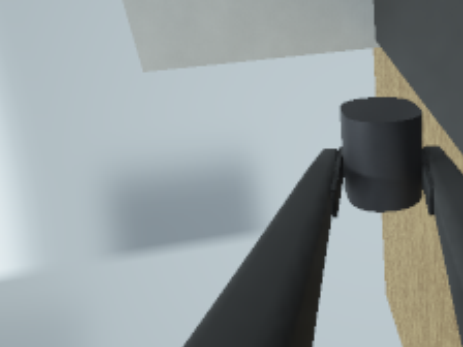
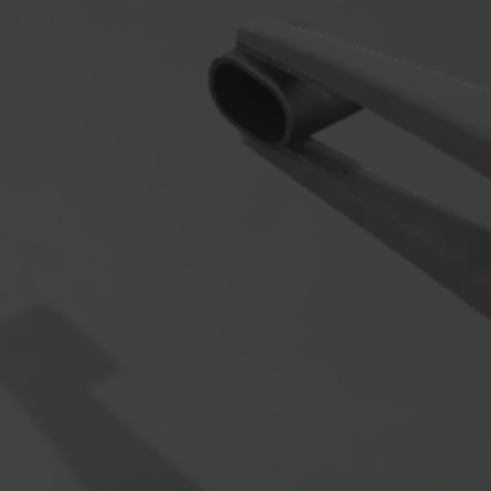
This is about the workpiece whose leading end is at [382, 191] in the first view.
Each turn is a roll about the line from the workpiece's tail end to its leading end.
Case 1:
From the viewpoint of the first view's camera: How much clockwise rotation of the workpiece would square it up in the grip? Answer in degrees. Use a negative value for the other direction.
+11

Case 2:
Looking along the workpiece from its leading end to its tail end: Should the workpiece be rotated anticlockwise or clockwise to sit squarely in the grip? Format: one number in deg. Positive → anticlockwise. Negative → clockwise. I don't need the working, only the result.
+11

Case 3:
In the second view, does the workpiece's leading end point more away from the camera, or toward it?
toward

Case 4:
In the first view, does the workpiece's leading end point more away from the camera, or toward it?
away

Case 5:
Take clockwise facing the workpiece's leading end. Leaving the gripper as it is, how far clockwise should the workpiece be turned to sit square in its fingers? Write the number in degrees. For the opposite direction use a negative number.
-11

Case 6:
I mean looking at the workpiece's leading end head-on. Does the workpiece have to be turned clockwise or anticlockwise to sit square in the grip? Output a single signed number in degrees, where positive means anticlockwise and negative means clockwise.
+11
